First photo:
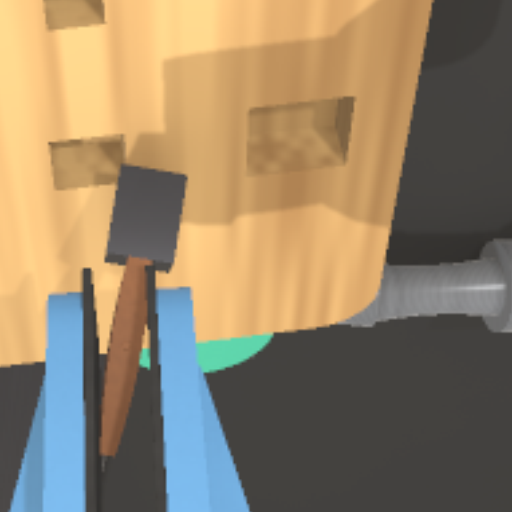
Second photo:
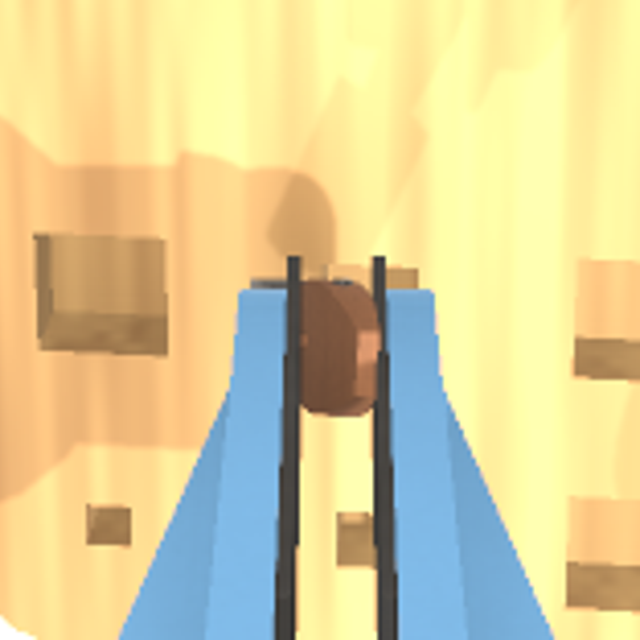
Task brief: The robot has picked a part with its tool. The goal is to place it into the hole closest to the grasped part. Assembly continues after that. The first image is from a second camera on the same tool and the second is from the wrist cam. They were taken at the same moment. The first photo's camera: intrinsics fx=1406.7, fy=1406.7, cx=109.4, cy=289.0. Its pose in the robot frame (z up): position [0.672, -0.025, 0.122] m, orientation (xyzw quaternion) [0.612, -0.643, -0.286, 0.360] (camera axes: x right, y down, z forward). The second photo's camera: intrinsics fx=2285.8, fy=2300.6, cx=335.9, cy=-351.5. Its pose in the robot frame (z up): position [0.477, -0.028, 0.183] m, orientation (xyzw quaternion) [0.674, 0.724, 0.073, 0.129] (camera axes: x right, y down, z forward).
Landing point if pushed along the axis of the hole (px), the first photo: (148, 155)

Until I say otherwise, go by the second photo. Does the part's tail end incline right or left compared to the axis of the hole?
Right
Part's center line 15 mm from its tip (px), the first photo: (126, 334)
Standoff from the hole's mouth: 2.5 mm
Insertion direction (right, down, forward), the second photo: [0.09, -0.28, 0.96]
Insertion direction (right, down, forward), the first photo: [-0.11, -0.81, 0.58]
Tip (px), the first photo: (152, 175)
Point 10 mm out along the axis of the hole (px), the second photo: (358, 388)

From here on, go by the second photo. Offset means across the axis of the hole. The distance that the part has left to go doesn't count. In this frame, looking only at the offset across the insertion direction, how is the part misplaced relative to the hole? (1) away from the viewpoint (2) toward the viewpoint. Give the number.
1

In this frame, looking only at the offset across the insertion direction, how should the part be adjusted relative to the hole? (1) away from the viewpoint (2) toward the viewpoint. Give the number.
2
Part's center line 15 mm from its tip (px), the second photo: (330, 345)

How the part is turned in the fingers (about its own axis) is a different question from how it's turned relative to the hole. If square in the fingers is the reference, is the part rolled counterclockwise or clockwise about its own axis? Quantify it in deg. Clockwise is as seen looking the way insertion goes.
4° clockwise
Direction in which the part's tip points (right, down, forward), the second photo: [-0.20, 0.19, 0.96]
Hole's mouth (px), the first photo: (89, 162)
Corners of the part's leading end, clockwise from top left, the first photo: (120, 163), (188, 174), (182, 187), (118, 177)
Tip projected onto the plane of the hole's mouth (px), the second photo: (292, 304)

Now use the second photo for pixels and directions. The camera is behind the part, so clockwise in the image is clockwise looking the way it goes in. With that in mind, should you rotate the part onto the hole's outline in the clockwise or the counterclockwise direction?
Rotate it in the counterclockwise direction.

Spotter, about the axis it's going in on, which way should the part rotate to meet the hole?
Counterclockwise
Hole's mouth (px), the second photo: (369, 308)

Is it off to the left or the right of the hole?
left
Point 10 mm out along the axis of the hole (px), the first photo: (100, 246)
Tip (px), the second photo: (289, 324)

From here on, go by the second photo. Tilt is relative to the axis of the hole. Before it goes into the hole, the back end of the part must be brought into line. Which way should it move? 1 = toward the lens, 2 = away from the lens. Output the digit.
2

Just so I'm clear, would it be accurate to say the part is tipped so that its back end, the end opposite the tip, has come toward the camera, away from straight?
Yes

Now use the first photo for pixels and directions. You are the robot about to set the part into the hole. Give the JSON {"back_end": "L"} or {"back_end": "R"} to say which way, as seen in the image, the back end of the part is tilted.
{"back_end": "L"}

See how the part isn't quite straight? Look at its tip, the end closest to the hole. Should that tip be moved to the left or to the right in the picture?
Left
